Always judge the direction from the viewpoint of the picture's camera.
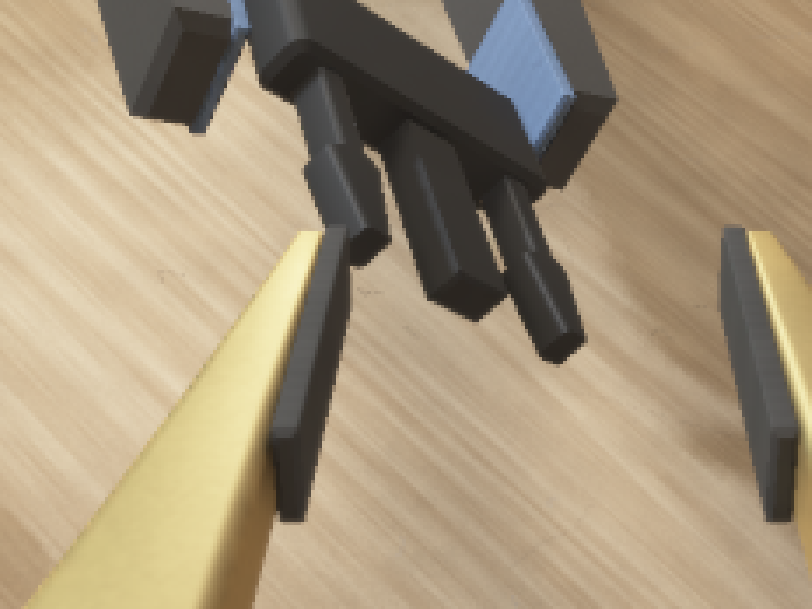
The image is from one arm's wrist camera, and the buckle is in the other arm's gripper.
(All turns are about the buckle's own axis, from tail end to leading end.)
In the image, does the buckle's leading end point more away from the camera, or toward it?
toward

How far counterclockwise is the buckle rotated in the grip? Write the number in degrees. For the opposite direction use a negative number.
-20
